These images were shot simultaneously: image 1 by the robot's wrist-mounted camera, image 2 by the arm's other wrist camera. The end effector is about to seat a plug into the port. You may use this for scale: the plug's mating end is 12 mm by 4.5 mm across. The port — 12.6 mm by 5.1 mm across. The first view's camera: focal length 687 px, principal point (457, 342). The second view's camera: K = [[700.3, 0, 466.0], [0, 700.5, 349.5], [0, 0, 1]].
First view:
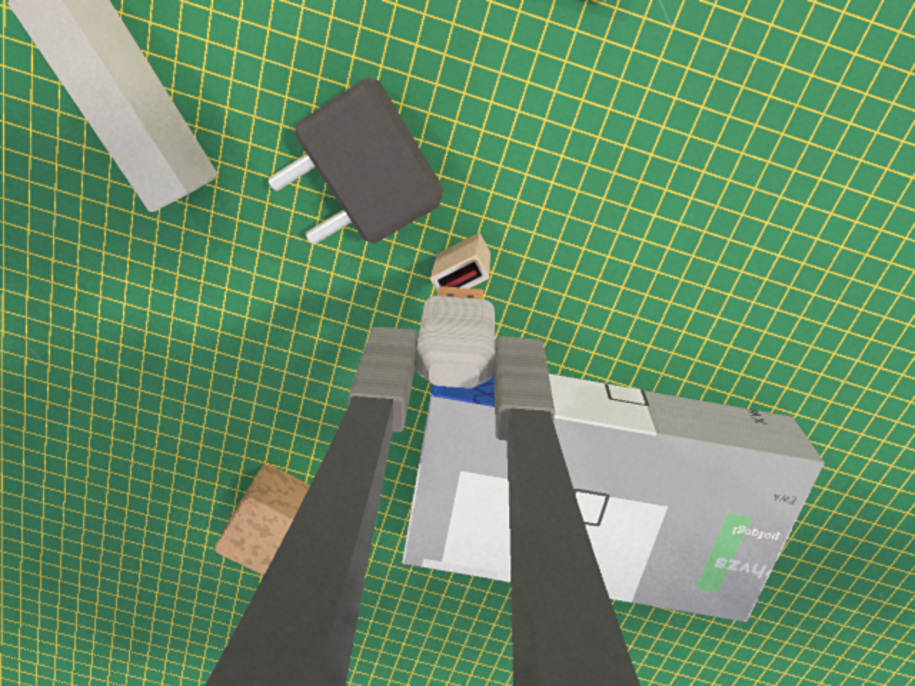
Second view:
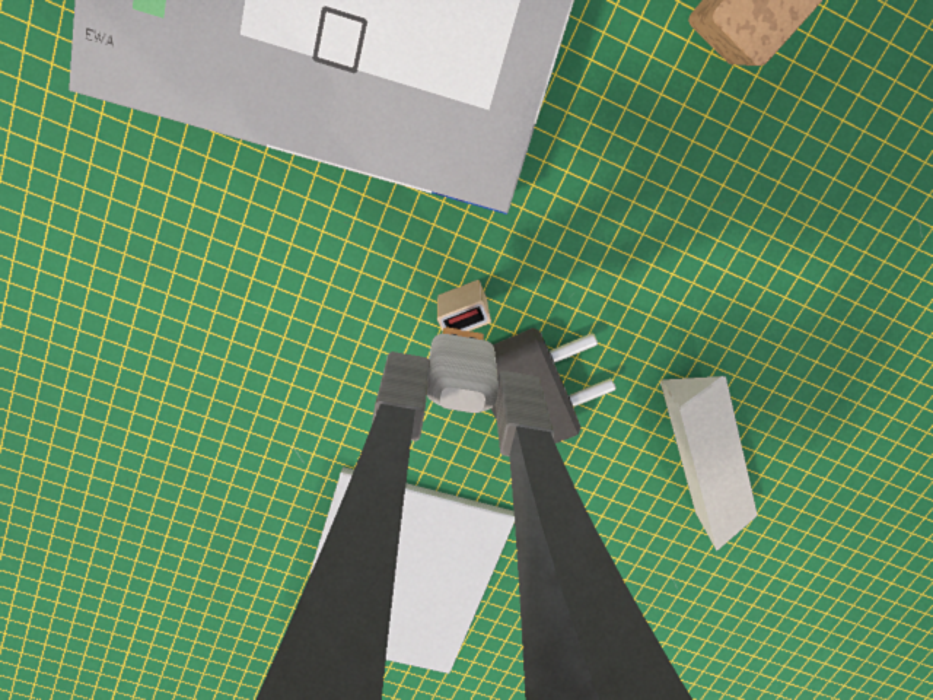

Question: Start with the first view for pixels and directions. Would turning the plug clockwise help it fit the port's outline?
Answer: No.

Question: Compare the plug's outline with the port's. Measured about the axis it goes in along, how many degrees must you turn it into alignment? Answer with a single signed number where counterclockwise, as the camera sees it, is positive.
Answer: +32 degrees

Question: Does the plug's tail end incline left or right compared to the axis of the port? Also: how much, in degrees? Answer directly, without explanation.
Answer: 2 degrees right

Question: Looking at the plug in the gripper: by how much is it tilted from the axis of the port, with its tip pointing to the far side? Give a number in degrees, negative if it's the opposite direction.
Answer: -1

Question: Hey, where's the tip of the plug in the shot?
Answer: (460, 295)

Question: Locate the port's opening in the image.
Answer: (459, 277)

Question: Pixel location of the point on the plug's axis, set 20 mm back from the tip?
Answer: (457, 327)

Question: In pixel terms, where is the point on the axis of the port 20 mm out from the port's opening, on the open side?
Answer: (455, 304)

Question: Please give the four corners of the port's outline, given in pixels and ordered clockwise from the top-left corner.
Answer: (436, 279), (474, 260), (483, 276), (444, 294)

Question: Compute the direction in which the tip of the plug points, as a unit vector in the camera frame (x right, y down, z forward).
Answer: [0.03, -0.45, 0.89]

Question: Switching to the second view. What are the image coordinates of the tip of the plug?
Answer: (462, 336)

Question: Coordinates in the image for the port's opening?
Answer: (464, 320)

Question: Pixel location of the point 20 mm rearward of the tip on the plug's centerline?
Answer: (462, 362)

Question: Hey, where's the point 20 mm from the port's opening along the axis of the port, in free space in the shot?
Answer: (466, 344)

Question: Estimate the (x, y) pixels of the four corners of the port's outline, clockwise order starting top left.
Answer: (442, 320), (479, 305), (485, 319), (448, 334)

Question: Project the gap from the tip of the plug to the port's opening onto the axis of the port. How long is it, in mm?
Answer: 14.0 mm

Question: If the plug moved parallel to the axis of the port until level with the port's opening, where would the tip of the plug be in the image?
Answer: (460, 320)

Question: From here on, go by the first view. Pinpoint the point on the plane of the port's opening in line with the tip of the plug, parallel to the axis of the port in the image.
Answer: (463, 277)

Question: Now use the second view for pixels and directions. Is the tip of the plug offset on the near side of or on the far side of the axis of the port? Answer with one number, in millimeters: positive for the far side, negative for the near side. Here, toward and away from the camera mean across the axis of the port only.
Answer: 0.1
